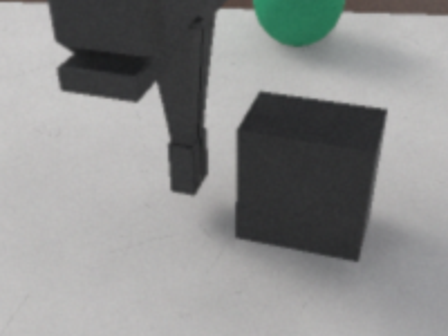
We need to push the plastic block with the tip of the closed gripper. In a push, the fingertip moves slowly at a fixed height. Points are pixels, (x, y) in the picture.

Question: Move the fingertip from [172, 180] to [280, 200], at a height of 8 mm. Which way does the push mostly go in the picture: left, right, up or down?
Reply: right

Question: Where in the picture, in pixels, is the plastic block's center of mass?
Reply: [308, 176]

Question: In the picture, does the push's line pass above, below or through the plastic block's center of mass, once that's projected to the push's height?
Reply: Through it

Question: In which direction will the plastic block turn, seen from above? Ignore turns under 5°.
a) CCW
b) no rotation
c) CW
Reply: b
